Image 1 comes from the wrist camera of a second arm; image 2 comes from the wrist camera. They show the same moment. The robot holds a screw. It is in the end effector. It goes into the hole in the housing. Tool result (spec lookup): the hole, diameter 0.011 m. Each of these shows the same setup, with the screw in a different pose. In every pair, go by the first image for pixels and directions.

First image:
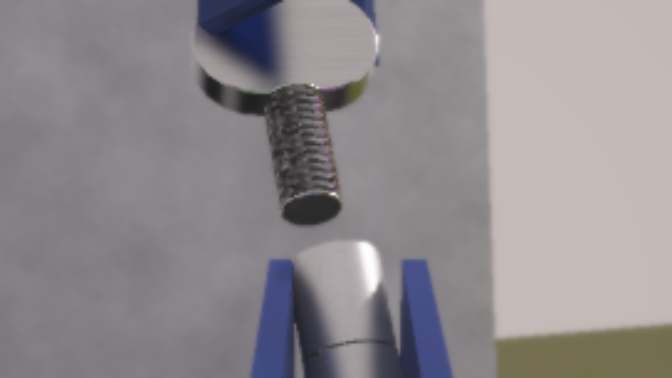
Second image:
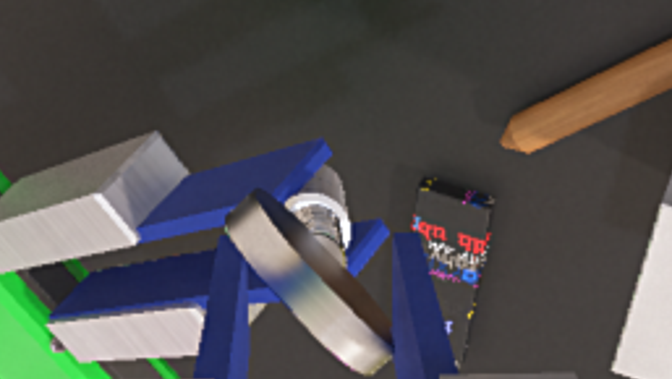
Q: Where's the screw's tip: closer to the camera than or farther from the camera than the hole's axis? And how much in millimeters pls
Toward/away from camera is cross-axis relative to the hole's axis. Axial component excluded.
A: 1.5 mm farther
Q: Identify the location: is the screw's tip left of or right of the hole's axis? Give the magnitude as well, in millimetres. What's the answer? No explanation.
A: 1.8 mm left
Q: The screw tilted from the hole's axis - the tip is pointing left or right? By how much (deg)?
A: 0.3° right
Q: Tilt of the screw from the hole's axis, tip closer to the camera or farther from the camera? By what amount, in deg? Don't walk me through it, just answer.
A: 0.5° farther
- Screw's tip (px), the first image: (312, 211)
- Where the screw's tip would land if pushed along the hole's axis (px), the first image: (322, 271)

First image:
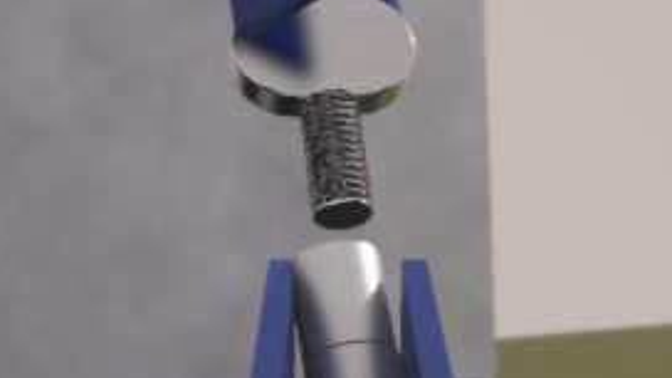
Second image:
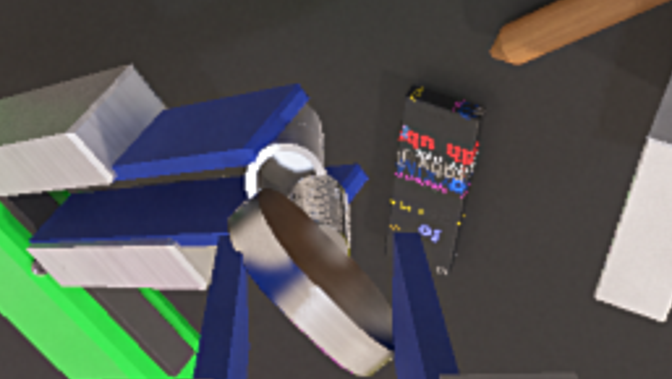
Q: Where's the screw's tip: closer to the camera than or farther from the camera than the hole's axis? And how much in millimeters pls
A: 4.7 mm farther
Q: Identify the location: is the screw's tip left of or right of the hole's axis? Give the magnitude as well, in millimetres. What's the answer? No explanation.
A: 2.8 mm right
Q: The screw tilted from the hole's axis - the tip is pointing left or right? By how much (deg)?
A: 2.3° left
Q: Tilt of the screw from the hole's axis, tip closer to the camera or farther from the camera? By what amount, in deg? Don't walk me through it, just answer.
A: 2.5° farther
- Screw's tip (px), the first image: (343, 216)
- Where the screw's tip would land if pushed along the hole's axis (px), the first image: (354, 275)
